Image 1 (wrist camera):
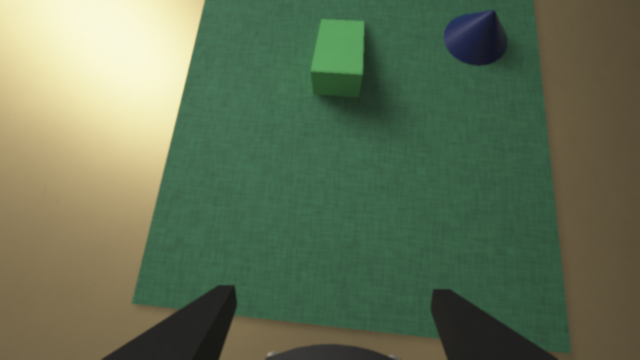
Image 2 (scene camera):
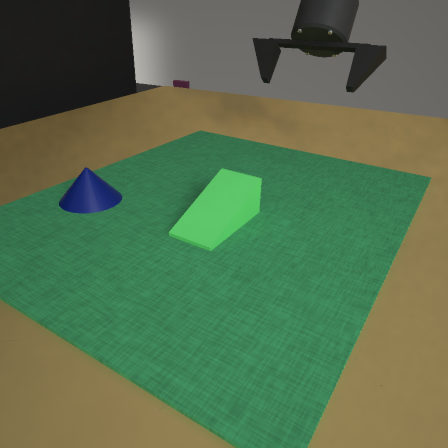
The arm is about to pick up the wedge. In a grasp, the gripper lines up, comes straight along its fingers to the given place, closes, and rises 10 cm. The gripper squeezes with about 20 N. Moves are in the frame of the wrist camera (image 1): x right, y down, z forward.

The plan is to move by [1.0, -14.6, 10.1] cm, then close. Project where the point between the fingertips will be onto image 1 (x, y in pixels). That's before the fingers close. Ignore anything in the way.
[339, 68]

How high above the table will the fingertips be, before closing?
2.7 cm

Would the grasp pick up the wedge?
Yes.

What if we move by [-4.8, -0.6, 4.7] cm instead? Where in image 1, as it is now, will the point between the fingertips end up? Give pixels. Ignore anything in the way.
[253, 257]

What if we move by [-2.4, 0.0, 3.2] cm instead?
[289, 275]

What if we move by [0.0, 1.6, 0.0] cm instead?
[332, 330]

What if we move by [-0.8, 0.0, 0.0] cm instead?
[315, 296]

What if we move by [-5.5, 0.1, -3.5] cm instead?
[182, 337]

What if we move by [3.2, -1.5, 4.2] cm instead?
[381, 245]
